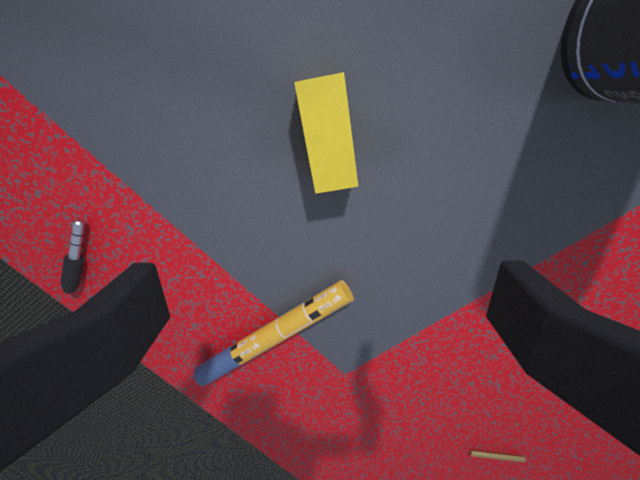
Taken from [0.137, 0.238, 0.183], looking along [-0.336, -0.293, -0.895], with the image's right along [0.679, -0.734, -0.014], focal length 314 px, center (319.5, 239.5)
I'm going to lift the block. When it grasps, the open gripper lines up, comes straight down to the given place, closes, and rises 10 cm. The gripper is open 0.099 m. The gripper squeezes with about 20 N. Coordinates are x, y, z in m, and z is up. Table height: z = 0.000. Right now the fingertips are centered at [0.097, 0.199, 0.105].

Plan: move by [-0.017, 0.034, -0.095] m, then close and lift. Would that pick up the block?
No.
